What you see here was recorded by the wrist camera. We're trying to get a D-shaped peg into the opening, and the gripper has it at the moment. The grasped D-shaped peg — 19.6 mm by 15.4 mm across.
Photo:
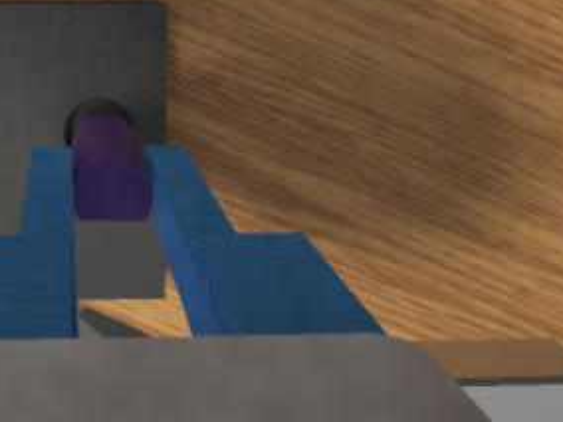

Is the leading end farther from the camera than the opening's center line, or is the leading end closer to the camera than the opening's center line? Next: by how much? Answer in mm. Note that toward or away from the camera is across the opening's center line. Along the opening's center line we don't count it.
Farther, 1.2 mm
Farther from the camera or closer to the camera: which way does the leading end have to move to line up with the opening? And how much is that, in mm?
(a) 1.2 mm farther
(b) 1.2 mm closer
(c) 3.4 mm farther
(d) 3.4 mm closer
b
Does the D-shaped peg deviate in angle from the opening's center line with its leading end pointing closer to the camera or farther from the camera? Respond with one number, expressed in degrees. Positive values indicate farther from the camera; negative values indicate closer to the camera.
0
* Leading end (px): (103, 145)
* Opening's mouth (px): (99, 133)
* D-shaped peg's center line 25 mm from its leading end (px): (110, 187)
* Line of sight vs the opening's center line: 21 degrees
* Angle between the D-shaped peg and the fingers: 1 degree
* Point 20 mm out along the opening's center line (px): (104, 161)
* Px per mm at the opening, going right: 3.2
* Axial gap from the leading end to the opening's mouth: 7.3 mm
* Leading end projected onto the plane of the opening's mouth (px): (102, 136)
